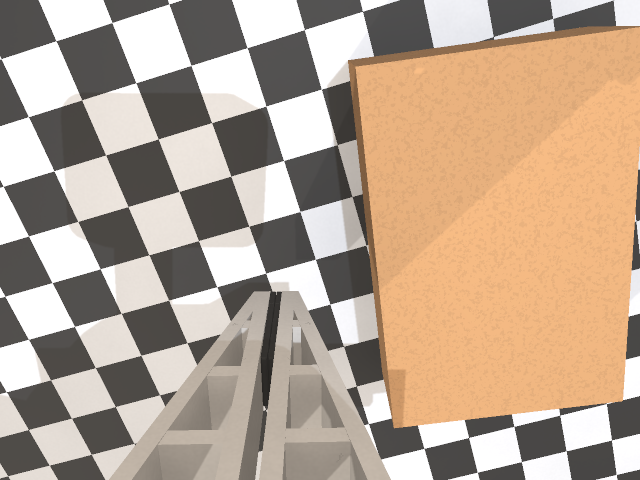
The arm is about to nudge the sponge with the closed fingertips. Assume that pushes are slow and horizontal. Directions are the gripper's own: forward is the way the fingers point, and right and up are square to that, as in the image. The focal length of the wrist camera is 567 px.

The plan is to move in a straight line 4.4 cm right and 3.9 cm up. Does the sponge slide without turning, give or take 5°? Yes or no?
No

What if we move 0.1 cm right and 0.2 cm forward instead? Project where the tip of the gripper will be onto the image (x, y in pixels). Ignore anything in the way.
[281, 308]

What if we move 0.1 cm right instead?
[281, 312]

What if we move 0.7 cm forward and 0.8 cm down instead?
[279, 325]

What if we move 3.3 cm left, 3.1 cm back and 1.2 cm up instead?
[107, 333]
